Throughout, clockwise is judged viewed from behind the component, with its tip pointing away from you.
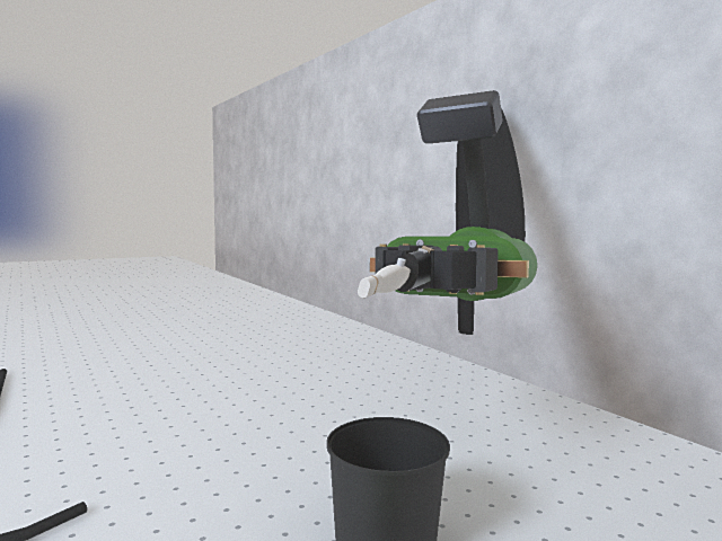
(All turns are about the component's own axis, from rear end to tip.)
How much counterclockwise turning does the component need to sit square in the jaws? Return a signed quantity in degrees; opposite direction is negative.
-19
